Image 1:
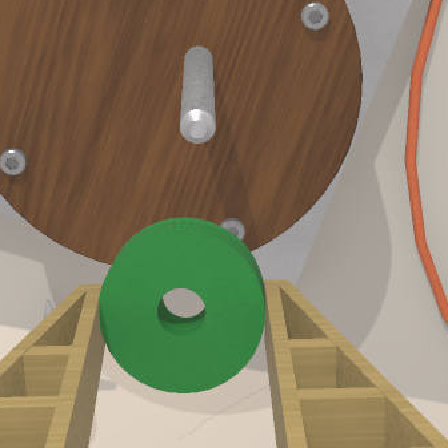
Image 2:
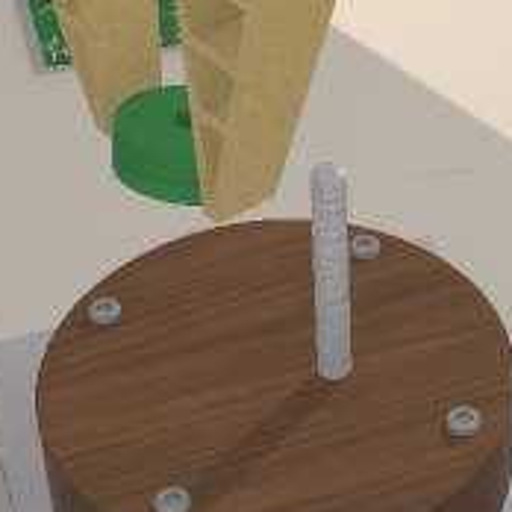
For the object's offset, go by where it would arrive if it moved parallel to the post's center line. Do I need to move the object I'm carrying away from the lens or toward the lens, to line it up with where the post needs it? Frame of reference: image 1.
I need to move it toward the lens.
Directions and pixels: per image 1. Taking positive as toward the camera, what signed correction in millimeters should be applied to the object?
+26.8 mm
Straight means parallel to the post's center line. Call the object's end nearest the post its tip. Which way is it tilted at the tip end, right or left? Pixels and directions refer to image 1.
right
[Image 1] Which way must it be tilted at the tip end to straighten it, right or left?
left
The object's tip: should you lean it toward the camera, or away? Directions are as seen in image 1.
toward
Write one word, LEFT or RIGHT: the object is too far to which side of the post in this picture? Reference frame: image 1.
LEFT
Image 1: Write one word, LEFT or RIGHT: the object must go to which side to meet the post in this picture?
RIGHT
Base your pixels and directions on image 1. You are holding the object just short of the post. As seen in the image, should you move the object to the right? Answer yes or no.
Yes
